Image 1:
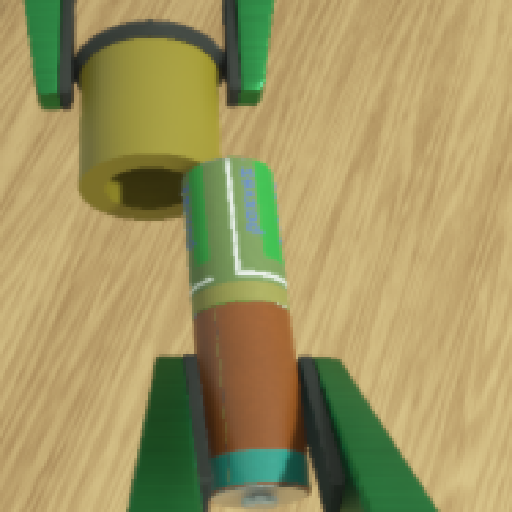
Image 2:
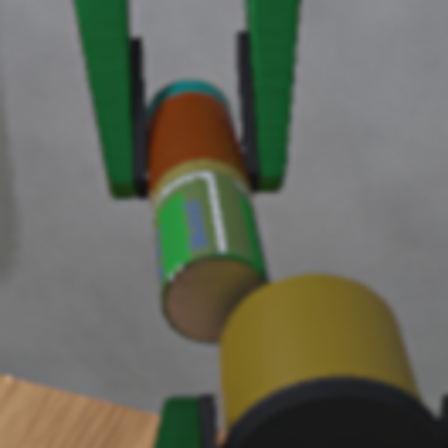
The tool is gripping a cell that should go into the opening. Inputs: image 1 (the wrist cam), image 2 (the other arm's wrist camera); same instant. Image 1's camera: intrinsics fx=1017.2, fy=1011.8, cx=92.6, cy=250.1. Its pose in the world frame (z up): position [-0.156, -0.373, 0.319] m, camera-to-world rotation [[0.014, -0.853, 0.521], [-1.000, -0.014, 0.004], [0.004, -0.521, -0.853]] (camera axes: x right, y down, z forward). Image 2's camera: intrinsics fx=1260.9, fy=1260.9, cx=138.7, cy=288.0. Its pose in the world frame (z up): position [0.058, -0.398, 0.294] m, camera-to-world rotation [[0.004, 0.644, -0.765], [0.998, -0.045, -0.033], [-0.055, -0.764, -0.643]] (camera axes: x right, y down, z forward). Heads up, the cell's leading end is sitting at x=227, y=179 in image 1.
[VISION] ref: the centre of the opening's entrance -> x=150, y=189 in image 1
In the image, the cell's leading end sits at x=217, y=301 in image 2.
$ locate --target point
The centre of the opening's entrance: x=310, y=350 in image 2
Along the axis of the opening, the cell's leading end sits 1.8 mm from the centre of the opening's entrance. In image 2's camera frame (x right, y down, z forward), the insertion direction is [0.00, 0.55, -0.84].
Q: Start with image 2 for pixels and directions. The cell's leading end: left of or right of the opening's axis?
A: Left
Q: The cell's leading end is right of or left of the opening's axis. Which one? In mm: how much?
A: Left, 11 mm
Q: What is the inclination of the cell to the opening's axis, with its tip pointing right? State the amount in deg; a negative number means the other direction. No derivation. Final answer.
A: 2
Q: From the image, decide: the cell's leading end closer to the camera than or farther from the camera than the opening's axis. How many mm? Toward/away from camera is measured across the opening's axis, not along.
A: Closer, 8 mm
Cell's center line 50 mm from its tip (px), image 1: x=259, y=497
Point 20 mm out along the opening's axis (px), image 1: x=151, y=302
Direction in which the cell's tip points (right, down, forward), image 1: [-0.03, -0.90, 0.44]
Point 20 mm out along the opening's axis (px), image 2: x=294, y=267
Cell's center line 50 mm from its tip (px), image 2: x=188, y=118
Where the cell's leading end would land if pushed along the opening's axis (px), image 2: x=217, y=309
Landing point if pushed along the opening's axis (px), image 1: x=226, y=169
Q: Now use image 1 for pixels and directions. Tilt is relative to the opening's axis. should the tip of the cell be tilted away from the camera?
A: no
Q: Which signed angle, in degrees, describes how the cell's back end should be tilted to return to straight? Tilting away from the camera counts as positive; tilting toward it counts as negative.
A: +2°
